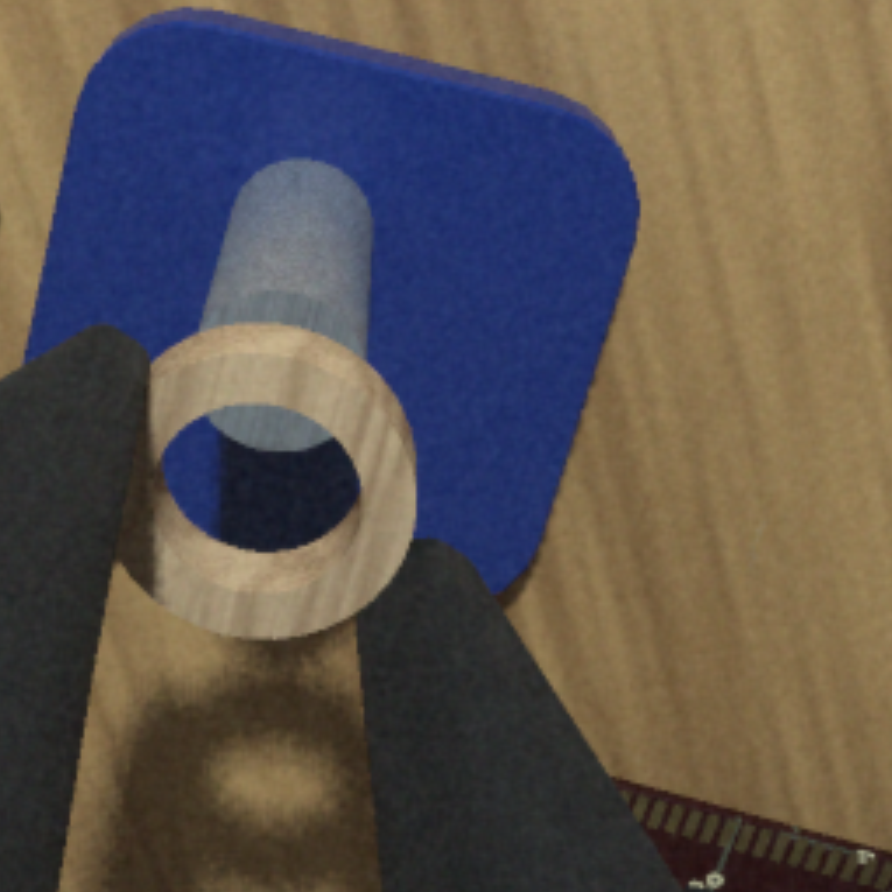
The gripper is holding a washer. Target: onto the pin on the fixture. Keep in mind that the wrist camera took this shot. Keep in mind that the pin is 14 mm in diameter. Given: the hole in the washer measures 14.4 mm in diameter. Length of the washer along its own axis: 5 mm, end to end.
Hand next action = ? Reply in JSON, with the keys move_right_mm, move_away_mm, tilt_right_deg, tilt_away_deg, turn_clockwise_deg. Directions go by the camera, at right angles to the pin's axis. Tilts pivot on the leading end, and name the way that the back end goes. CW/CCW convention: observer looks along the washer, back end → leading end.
{"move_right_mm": 0.0, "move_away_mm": 0.1, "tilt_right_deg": 0, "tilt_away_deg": 0, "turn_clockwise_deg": 0}
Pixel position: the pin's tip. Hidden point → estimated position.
x=277, y=372
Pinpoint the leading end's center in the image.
x=262, y=462
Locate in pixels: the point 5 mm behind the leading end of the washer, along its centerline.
x=257, y=496
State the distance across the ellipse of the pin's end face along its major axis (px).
176
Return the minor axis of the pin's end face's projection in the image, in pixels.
160
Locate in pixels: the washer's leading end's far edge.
x=241, y=594
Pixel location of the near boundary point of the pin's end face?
x=290, y=291
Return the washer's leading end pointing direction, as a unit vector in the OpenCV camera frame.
[0.08, -0.28, 0.96]
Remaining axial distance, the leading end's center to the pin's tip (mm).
15.3 mm
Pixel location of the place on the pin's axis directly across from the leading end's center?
x=263, y=463
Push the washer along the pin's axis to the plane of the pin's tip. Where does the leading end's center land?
x=277, y=371
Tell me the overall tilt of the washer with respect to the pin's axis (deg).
0
